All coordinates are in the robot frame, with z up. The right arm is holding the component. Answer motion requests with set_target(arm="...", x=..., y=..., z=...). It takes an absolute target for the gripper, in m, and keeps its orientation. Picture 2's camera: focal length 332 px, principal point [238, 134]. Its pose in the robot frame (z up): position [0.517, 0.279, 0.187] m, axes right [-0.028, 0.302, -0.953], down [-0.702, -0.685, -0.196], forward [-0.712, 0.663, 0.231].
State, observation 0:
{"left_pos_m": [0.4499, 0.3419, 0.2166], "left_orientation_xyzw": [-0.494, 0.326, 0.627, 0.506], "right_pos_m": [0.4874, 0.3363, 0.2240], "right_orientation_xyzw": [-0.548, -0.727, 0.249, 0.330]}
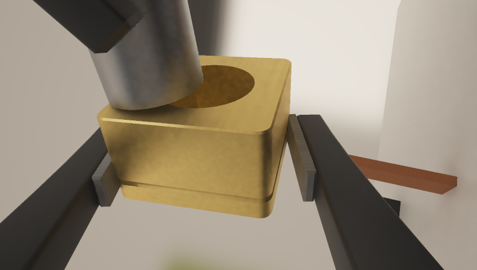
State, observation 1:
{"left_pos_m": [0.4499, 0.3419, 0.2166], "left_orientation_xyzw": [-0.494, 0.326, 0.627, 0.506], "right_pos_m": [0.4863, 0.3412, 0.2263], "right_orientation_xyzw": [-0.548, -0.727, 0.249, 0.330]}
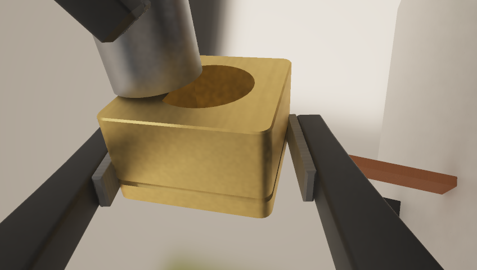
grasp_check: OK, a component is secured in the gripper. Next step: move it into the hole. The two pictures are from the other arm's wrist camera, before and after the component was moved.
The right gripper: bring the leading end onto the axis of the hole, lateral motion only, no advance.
set_target(arm="right", x=0.4874, y=0.3414, z=0.2136)
